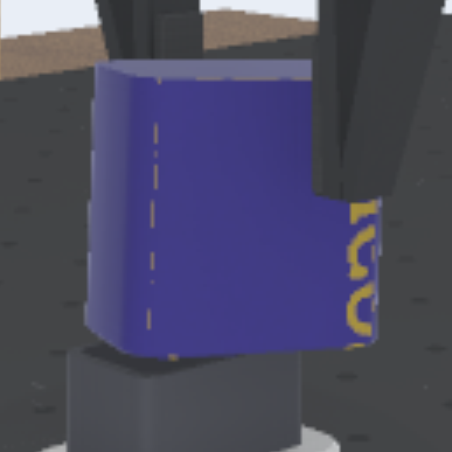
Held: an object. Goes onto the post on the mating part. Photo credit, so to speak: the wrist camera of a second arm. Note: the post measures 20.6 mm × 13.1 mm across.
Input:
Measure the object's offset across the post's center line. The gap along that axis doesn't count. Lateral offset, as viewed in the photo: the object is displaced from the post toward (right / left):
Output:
Right

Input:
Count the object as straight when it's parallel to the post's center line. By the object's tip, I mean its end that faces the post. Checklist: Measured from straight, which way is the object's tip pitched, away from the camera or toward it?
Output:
The tip is pitched 3.5° toward the camera.

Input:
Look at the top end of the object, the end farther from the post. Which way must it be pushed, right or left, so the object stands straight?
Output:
Left

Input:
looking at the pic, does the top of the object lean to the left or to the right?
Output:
right
